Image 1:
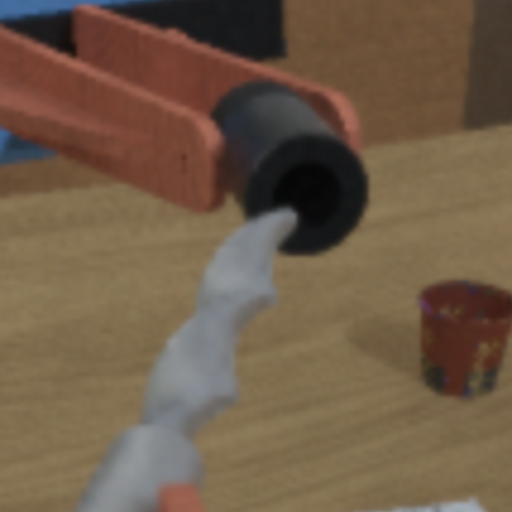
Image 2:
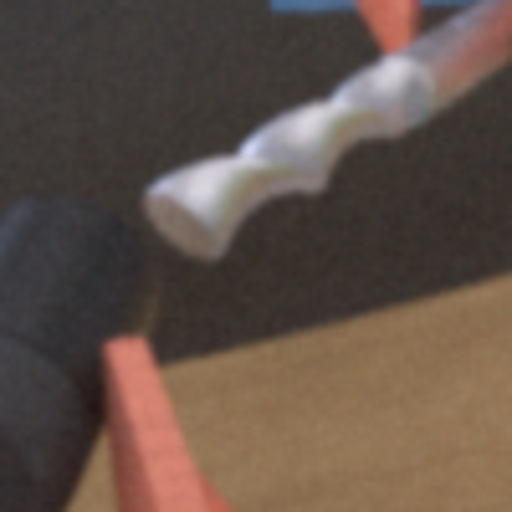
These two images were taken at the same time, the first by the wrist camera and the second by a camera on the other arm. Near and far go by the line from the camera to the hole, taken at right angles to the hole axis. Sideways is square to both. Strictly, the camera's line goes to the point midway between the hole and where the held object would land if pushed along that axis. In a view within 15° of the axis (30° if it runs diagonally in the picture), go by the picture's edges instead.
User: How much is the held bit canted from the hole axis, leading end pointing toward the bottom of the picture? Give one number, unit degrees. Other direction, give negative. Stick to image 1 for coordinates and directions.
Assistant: -6

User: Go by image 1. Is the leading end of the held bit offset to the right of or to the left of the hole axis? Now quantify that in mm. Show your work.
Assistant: Leading end at (266, 232), hole at (307, 196)
Gap along the axis ≈ 12.6 mm
Pushed straight in, it lands at (248, 203)
Its miss has a component of 59.3 px left
Scale that way ≈ 7.84 px/mm
Offset = 59.3 / 7.84 = 7.6 mm
So: 7.6 mm left

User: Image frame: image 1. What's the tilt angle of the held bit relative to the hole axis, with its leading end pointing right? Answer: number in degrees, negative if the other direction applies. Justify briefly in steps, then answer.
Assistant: Leading end at (266, 232)
50 mm back along its center line: (161, 455)
If it were straight, that would be at (370, 403)
The difference has a component of 199.9 px left
At about 11.65 px/mm, that's 199.9 / 11.65 = 17.2 mm
Its rear end leans asin(17.2 / 50) = 20° that way, so its leading end points right
So: 20

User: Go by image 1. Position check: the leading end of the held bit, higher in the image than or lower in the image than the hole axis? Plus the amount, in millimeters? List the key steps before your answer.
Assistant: Leading end at (266, 232), hole at (307, 196)
Gap along the axis ≈ 12.6 mm
Pushed straight in, it lands at (248, 203)
Its miss has a component of 5.0 px toward the bottom of the picture
Scale that way ≈ 7.72 px/mm
Offset = 5.0 / 7.72 = 0.6 mm
So: 0.6 mm lower

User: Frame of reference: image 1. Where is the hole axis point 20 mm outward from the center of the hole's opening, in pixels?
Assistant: (344, 243)

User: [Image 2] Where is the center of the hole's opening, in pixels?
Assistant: (65, 282)

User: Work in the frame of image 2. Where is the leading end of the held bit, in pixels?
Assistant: (180, 225)

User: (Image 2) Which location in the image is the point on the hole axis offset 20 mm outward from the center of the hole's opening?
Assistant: (115, 194)

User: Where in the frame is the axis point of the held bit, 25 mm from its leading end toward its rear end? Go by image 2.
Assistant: (302, 153)

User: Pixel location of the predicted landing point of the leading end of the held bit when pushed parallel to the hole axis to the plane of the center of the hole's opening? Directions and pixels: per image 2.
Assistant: (154, 284)

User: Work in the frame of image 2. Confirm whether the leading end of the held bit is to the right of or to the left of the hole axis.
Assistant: Right

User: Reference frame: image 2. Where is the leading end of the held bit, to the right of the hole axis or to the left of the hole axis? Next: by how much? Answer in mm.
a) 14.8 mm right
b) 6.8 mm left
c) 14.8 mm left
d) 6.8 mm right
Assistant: d
